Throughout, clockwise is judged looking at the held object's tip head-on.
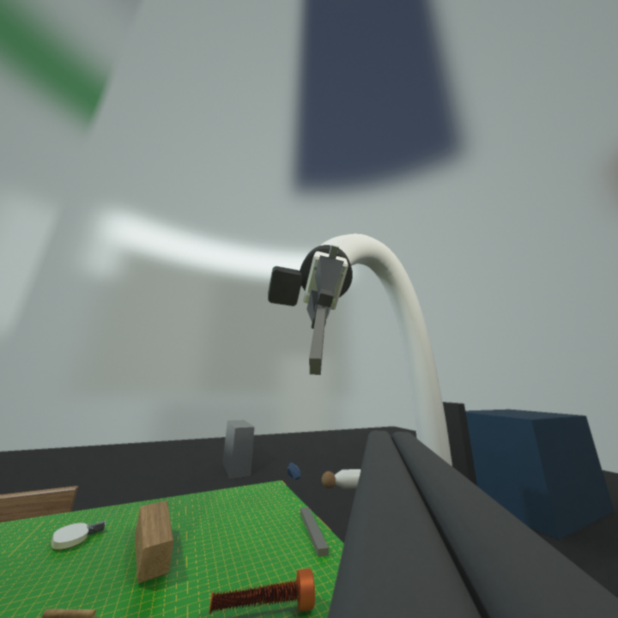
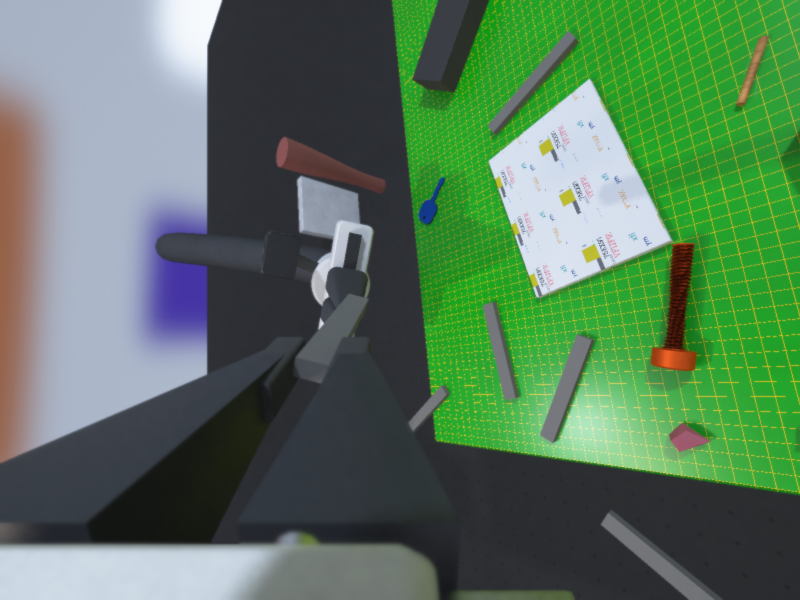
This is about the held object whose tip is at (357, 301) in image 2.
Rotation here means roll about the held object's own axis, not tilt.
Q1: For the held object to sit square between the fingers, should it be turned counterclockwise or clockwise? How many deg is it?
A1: 14° clockwise

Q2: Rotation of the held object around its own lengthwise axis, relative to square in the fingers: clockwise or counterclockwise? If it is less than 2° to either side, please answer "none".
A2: Counterclockwise
